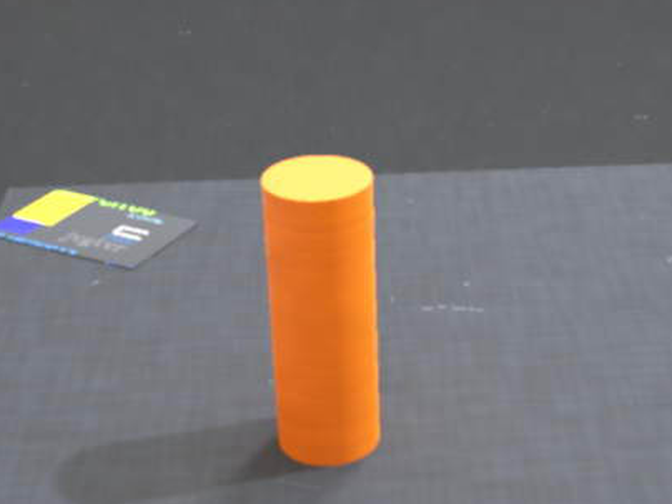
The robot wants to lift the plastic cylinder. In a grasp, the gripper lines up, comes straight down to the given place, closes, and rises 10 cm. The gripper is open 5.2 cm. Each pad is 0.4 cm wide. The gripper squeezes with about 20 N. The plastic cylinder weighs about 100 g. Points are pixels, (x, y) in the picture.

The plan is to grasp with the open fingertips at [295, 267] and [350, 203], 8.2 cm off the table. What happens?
It's held firmly, and lifts cleanly.
